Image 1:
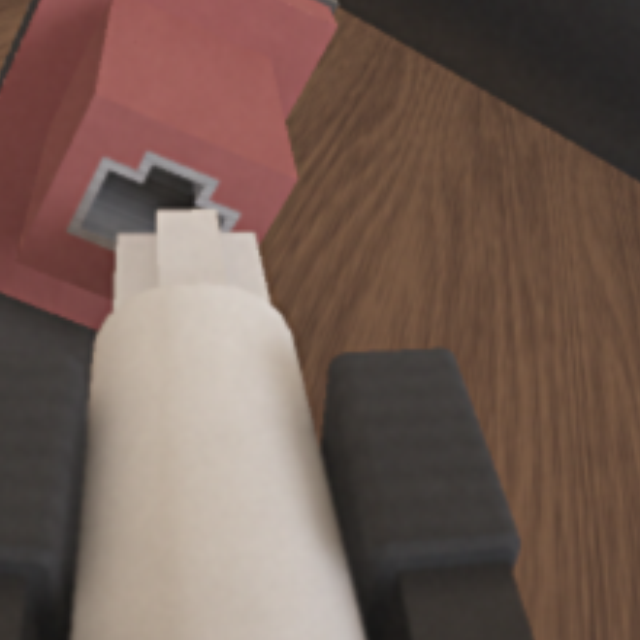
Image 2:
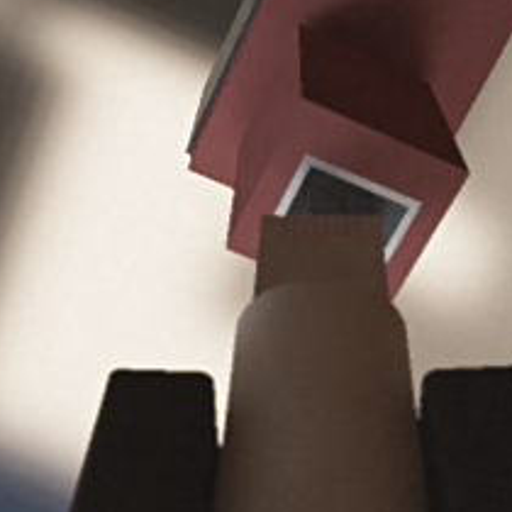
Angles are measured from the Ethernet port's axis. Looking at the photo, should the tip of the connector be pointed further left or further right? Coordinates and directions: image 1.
It should be pointed further right.

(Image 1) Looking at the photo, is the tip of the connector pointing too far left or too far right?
It's pointing too far left.

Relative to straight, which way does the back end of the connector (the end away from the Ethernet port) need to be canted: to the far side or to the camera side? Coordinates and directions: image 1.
Far side

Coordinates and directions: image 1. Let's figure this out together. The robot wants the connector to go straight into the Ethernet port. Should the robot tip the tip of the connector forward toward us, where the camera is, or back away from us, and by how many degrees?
Forward toward us, 5 degrees.

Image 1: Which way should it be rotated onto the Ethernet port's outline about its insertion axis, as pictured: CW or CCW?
CW

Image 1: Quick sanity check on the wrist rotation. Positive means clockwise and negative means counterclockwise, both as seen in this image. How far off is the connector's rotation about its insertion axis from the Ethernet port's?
-25°

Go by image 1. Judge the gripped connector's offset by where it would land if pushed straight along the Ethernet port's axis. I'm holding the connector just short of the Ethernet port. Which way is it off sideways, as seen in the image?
Right.

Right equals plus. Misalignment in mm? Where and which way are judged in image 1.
3.0 mm

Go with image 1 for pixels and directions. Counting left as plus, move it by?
3.0 mm
